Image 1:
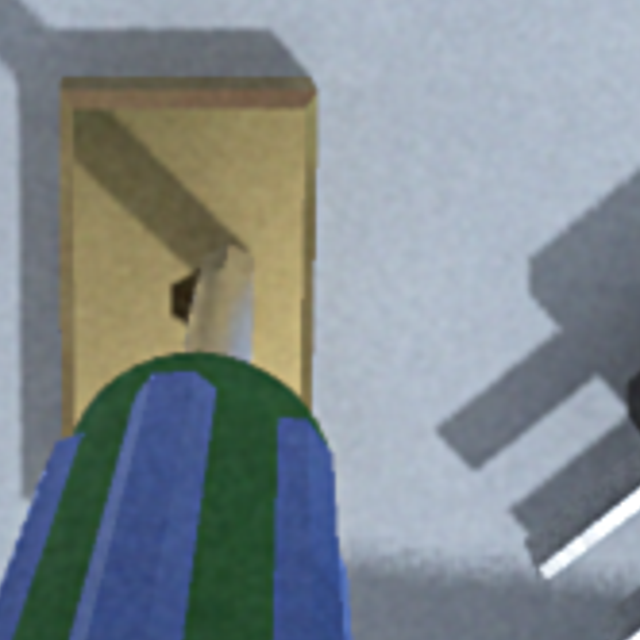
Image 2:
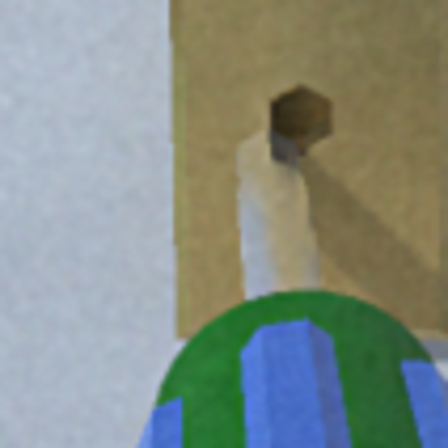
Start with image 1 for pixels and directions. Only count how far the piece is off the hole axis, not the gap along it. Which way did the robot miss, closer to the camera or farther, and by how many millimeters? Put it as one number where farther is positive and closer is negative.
-3 mm
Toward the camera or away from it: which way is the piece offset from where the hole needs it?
Toward
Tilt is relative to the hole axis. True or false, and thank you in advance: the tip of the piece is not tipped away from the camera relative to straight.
False
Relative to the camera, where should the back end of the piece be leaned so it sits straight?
Away from the camera
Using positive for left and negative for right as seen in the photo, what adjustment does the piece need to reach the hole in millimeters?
+4 mm
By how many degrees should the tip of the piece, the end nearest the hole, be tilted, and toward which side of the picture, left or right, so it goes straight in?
5° to the left
